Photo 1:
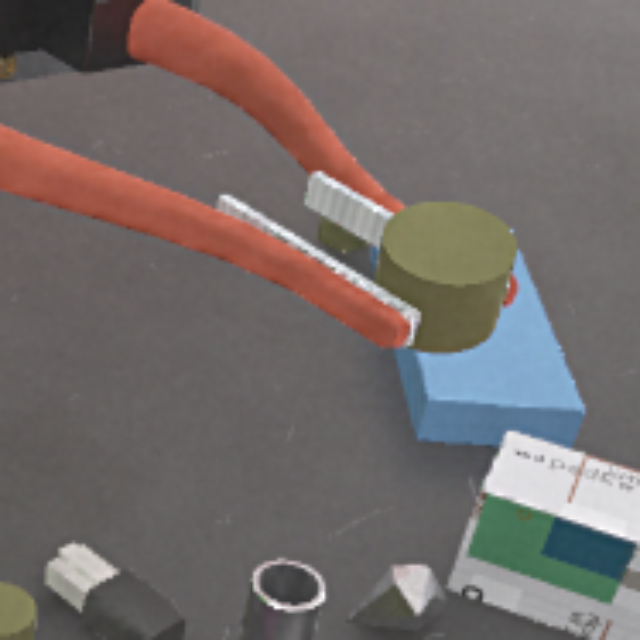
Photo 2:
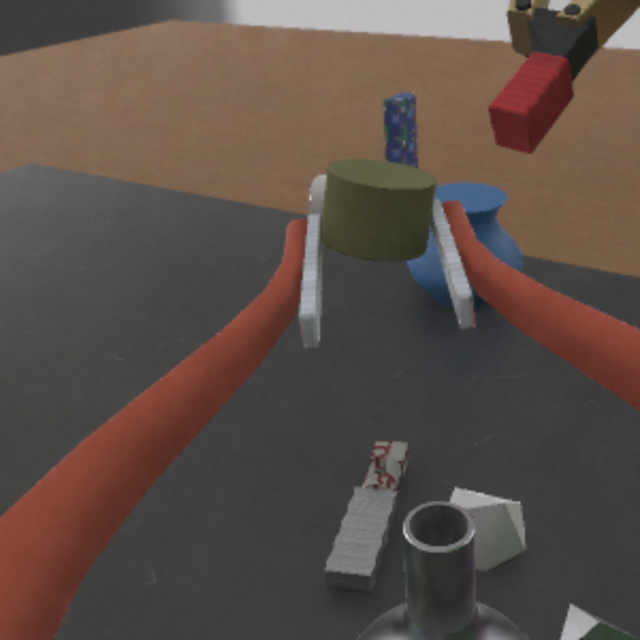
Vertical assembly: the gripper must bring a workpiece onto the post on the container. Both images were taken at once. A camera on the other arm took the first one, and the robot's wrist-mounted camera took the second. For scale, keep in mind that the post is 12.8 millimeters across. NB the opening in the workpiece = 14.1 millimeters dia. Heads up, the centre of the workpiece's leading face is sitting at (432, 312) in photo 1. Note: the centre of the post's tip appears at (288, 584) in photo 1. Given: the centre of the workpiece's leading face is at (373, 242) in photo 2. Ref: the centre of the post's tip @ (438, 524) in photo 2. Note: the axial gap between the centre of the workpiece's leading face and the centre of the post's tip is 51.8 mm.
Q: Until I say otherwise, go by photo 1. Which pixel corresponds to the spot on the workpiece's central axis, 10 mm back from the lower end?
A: (446, 254)
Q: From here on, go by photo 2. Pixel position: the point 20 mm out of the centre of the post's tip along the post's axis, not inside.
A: (436, 427)
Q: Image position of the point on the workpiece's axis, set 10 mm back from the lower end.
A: (380, 185)
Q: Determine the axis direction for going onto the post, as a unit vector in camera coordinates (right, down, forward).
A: [0.03, 0.95, 0.30]
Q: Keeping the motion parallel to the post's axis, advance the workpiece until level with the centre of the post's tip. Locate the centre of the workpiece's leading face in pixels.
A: (385, 501)
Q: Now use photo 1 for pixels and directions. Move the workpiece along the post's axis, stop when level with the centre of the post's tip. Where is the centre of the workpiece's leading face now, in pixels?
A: (356, 586)
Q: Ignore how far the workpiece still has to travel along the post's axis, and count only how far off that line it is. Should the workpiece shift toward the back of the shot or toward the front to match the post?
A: Toward the front
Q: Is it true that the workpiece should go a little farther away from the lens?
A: No
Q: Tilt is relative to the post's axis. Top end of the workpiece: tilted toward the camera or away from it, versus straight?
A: Toward
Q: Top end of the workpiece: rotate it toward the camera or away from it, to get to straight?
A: Away
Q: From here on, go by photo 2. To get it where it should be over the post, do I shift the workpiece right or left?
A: right
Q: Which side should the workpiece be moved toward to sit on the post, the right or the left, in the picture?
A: right
